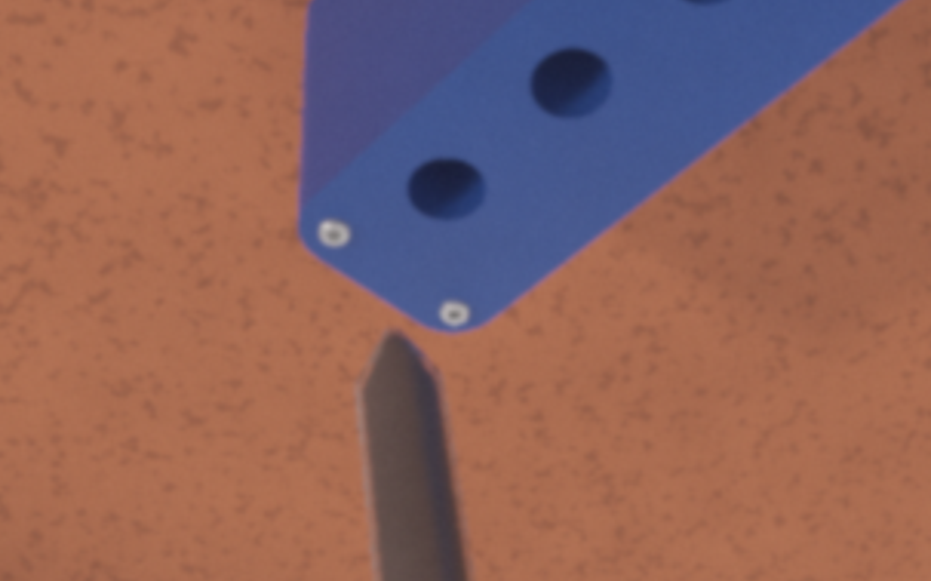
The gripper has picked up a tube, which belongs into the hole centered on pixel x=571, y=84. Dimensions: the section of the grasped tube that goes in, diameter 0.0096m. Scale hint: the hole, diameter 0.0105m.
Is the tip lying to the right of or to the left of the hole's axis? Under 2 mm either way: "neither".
Left

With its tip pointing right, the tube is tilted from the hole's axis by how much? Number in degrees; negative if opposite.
-4

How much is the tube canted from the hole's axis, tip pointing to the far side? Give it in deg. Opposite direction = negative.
3

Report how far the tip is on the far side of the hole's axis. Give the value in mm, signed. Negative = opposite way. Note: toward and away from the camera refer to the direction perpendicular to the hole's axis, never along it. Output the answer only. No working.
7.2

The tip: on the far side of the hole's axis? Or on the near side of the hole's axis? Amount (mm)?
Far side, 7.2 mm
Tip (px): (393, 335)
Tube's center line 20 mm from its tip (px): (409, 463)
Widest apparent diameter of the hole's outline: 84 px
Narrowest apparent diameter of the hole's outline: 70 px
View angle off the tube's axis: 41°
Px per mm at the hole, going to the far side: 6.8
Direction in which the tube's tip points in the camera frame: [-0.20, -0.71, 0.67]
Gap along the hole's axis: 34.8 mm
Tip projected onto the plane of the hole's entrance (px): (388, 143)
